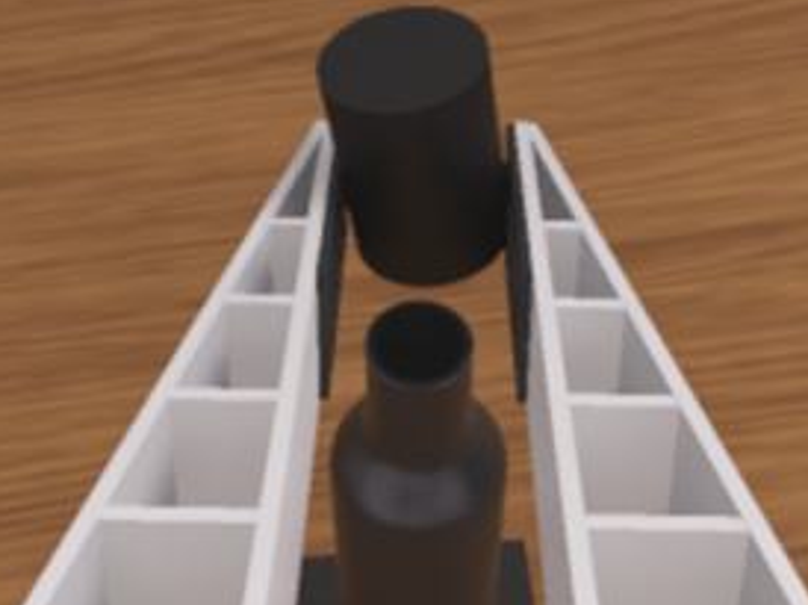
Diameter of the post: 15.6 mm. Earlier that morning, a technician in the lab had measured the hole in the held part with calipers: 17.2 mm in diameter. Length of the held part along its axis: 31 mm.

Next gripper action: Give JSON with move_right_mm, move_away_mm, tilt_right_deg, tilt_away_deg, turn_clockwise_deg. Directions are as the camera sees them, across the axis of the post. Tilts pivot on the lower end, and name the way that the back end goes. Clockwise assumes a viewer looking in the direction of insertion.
{"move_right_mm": -1.8, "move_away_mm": -9.8, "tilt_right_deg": 8, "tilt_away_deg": -6, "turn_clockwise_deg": 0}
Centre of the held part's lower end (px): [433, 231]
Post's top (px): [419, 342]
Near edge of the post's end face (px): [418, 389]
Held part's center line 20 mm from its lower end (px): [413, 122]
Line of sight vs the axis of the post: 35.1°
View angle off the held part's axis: 46.2°
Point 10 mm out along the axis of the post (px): [419, 300]
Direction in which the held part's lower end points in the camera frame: [0.15, 0.73, 0.66]
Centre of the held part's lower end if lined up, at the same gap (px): [419, 287]
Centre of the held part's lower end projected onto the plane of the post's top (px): [432, 287]
